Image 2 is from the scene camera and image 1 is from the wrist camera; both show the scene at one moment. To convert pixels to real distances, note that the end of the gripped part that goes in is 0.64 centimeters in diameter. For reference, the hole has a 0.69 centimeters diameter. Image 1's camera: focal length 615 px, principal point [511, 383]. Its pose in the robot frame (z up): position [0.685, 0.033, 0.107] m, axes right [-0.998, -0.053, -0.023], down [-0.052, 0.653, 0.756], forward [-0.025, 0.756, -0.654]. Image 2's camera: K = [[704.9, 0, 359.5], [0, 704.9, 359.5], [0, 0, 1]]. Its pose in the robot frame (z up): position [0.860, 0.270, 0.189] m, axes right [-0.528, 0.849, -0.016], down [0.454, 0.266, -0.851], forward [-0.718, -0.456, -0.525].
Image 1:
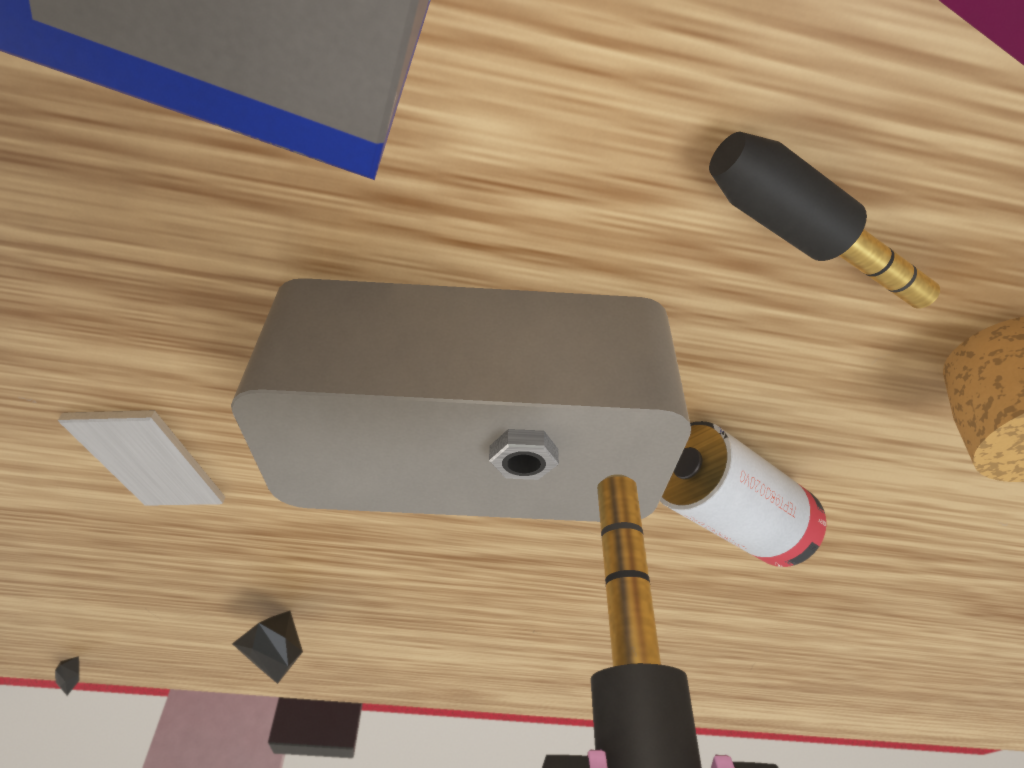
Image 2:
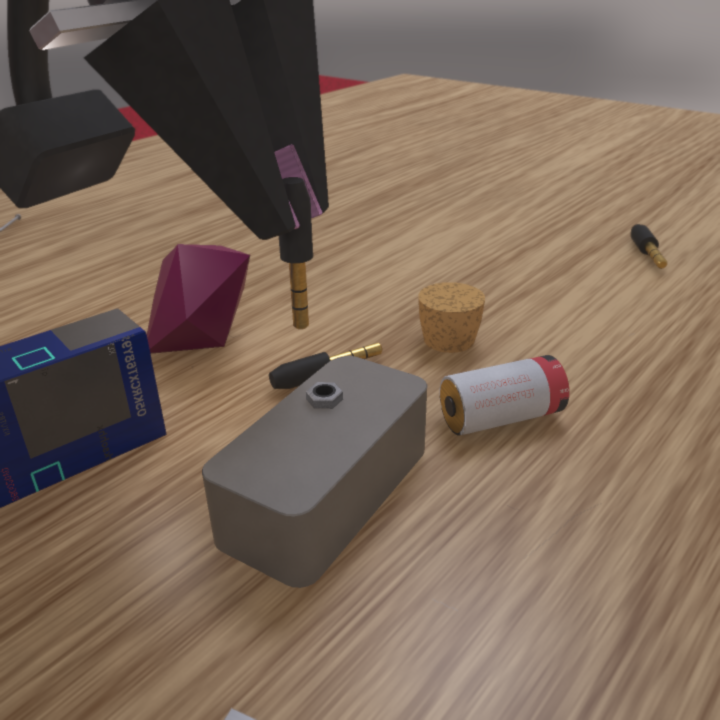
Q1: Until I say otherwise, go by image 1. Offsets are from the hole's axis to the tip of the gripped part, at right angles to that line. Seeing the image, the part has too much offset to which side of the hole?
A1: The right
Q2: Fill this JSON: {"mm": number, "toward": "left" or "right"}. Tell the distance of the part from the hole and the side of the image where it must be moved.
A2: {"mm": 16.5, "toward": "left"}
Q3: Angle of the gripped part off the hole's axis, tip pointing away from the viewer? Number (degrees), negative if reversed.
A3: 0.0
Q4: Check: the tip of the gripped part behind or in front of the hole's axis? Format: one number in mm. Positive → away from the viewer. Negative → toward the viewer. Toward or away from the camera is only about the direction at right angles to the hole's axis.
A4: -17.6
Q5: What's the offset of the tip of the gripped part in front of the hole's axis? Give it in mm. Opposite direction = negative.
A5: 17.6
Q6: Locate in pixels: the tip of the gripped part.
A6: [616, 481]
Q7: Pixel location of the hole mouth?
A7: [523, 463]
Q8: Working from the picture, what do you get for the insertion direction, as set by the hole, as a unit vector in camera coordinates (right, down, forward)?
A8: [0.02, -0.76, 0.65]
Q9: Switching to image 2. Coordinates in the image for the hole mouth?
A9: [324, 390]
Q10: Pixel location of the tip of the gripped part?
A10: [301, 326]
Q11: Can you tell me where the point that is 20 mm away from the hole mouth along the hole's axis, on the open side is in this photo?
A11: [321, 345]
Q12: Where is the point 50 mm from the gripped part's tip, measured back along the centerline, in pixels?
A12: [293, 205]
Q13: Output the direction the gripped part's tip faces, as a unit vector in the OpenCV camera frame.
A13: [0.01, 0.85, 0.52]
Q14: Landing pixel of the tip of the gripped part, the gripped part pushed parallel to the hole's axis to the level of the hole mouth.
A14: [303, 360]
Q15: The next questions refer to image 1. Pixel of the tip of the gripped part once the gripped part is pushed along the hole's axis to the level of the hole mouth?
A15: [608, 406]
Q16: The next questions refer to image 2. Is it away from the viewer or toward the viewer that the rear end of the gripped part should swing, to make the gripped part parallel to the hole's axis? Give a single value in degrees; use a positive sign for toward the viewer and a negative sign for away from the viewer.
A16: 0.4
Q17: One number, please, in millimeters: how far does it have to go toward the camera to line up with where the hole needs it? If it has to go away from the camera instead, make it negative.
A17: +23.0 mm
